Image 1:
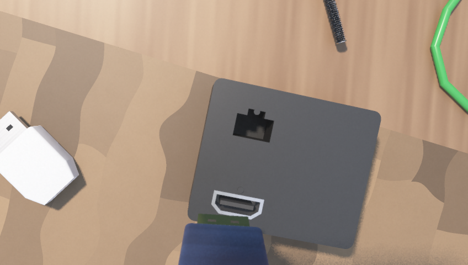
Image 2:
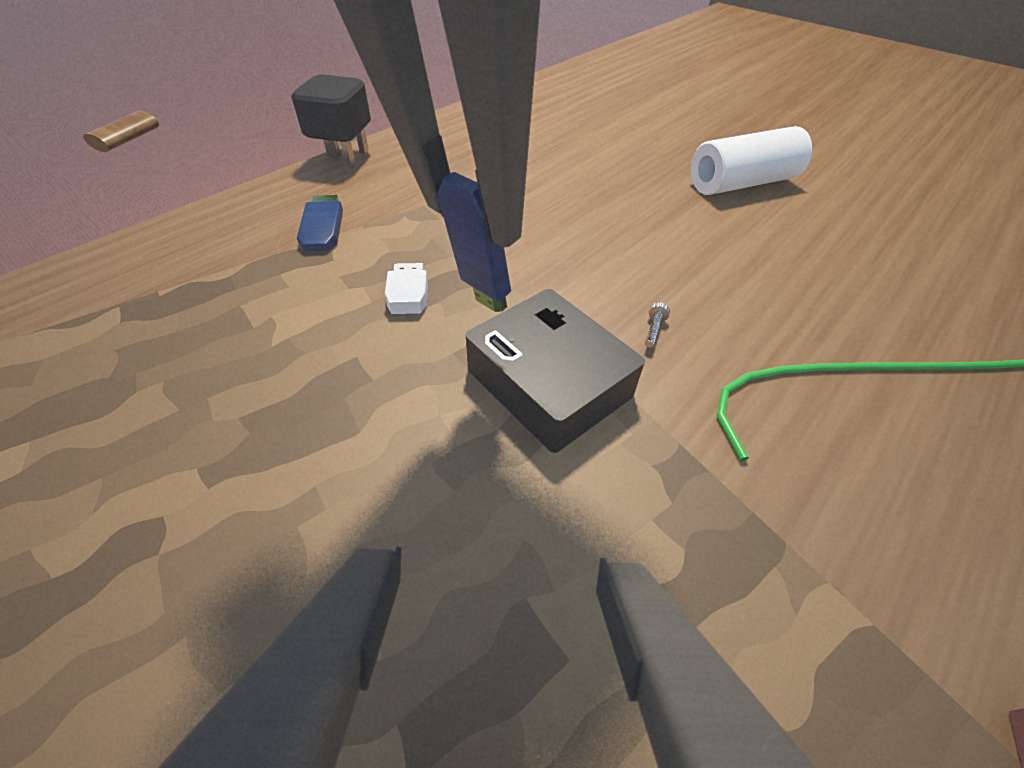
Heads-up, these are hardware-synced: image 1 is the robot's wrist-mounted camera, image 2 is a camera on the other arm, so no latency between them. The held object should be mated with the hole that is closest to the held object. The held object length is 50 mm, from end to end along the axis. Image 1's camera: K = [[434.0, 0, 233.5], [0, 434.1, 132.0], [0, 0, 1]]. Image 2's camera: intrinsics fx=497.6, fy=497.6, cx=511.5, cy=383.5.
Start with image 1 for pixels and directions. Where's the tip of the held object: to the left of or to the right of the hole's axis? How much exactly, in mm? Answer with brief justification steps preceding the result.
Tip at (222, 222), hole at (237, 205)
Gap along the axis ≈ 19.2 mm
Pushed straight in, it lands at (219, 206)
Its miss has a component of 17.3 px to the left
Scale that way ≈ 3.06 px/mm
Offset = 17.3 / 3.06 = 5.7 mm
=> Left, 5.7 mm
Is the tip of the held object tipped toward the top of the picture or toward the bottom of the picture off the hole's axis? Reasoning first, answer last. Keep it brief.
Tip at (222, 222)
20 mm back along its center line: (223, 258)
If it were straight, that would be at (226, 244)
The difference has a component of 14.2 px toward the bottom of the picture
At about 4.16 px/mm, that's 14.2 / 4.16 = 3.4 mm
Its back end leans asin(3.4 / 20) = 10° that way, so its tip points toward the top of the picture
=> Up
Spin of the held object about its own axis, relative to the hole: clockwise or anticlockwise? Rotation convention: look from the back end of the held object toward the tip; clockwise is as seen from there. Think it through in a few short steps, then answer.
Across its tip, its midline runs from (197, 220) to (247, 223)
Matched to the hole, that would run from (198, 217) to (246, 226)
So it's rolled about 8° anticlockwise
=> Anticlockwise
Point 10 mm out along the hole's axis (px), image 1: (239, 213)
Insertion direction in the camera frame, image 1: [-0.08, -0.06, 1.00]
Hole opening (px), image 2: (501, 346)
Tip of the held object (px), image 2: (489, 302)
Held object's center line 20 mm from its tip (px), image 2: (480, 261)
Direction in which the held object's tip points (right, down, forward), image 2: [0.12, 0.56, 0.82]
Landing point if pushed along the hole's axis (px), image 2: (490, 340)
